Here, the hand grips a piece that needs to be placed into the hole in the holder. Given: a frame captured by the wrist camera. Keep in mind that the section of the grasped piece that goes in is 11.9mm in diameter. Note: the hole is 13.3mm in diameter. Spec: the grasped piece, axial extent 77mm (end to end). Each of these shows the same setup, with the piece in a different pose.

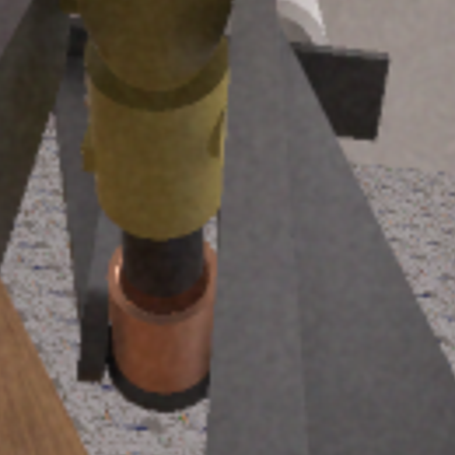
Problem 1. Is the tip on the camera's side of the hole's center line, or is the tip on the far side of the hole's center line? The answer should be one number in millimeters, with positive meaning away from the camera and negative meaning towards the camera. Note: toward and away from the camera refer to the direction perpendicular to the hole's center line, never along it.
0.0

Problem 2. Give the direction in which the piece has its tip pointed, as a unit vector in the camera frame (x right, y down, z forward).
[-0.03, 0.73, 0.69]

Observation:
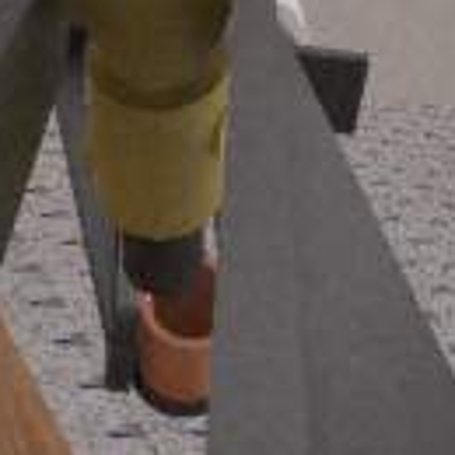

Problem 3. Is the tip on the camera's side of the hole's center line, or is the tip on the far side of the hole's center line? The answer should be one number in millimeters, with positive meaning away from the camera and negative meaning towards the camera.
-5.2

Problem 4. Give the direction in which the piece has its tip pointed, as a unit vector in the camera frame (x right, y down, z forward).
[-0.03, 0.73, 0.69]
